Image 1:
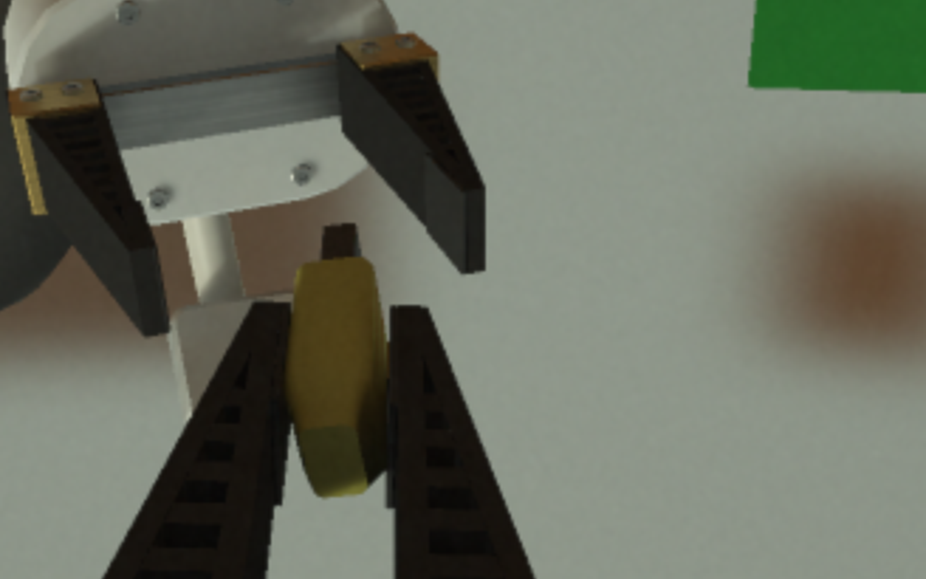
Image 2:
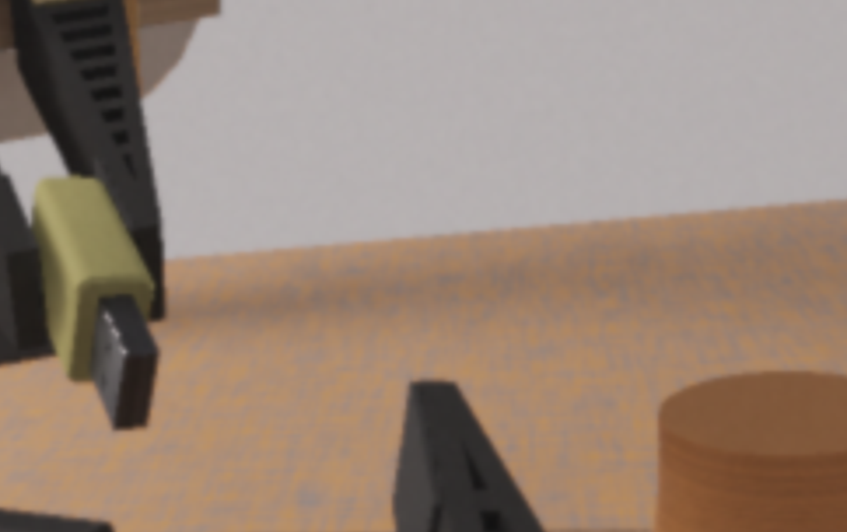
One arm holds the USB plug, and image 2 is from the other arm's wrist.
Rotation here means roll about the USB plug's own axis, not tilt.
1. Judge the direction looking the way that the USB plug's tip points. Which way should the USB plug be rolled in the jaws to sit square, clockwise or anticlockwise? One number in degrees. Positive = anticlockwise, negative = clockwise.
-10
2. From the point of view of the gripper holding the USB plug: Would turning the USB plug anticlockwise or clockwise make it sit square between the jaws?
clockwise
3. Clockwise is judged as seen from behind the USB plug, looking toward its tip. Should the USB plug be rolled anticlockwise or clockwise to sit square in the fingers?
clockwise
